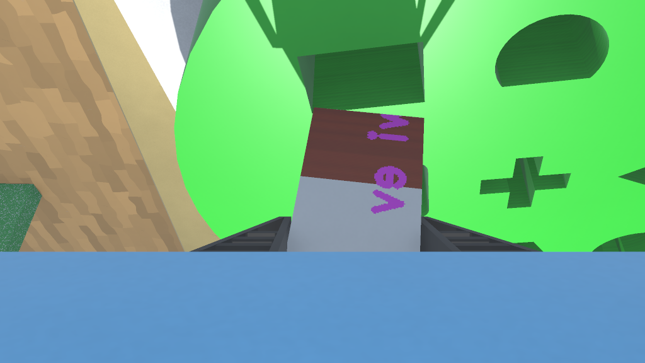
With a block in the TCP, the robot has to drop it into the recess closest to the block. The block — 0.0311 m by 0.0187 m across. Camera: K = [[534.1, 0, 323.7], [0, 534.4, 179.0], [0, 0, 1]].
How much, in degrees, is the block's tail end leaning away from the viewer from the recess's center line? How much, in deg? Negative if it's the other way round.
0.6
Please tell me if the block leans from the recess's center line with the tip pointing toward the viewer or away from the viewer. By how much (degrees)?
toward, 0.6°
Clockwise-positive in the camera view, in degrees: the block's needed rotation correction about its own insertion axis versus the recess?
-9.6°
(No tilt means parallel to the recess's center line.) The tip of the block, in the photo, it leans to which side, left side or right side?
right
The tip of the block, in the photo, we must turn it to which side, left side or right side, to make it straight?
left
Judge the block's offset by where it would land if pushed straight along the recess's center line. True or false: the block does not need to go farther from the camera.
True
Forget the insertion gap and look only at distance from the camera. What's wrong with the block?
Too far from the camera.
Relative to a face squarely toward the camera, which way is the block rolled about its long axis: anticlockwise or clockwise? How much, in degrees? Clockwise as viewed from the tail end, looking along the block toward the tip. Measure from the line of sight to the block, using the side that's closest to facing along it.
anticlockwise, 0.7°
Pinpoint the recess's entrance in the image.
[363, 80]
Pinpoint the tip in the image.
[366, 133]
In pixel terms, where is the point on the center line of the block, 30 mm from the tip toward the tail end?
[356, 219]
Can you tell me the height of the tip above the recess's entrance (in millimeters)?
15.6 mm
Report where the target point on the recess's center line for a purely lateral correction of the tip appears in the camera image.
[364, 117]
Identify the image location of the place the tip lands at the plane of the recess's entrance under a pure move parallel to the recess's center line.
[365, 96]
